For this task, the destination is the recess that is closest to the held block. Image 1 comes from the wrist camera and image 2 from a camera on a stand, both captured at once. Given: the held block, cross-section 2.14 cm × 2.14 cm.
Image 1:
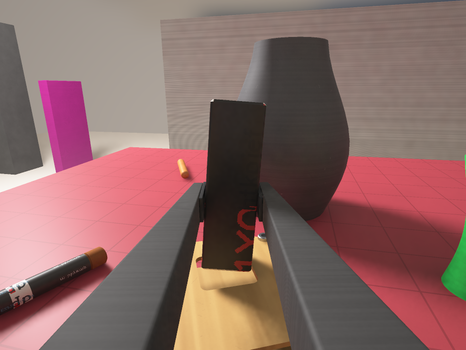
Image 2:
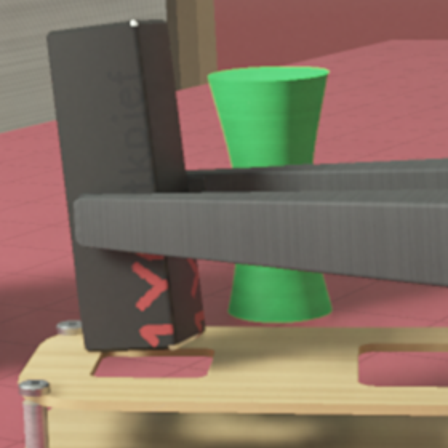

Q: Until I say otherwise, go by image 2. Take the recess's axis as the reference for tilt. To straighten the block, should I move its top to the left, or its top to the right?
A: Top to the right
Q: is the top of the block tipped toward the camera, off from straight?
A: no
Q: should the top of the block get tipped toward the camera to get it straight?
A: yes
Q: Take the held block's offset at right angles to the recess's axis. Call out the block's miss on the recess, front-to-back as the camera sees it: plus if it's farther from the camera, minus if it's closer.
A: +1.1 mm
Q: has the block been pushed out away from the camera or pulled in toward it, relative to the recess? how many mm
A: pushed out away from the camera, 1.1 mm
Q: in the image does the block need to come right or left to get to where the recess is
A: right
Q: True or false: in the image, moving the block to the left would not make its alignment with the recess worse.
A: False
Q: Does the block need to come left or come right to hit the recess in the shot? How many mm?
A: Right, 1.3 mm
